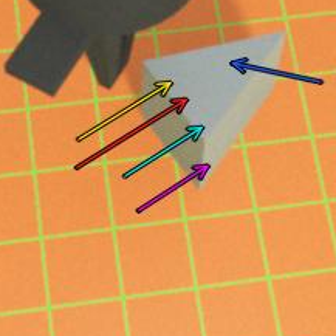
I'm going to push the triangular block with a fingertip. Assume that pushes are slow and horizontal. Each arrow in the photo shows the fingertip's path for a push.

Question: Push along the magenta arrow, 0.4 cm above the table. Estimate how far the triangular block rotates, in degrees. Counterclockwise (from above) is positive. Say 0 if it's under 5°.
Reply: 34
